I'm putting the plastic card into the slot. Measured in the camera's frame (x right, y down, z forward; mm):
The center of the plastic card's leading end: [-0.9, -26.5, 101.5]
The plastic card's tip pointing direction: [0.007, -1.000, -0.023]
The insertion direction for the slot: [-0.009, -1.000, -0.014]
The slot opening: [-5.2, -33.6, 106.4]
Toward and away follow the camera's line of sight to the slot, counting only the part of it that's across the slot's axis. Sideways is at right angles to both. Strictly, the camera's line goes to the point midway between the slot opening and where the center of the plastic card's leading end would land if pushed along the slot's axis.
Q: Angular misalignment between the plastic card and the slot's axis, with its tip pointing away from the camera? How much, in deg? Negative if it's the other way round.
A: -1
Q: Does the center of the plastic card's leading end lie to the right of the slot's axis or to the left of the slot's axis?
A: right
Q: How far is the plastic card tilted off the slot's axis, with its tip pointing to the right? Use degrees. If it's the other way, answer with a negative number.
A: 1
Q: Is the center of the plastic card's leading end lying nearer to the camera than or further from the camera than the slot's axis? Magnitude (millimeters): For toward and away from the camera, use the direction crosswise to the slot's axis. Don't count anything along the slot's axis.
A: 5.1 mm nearer
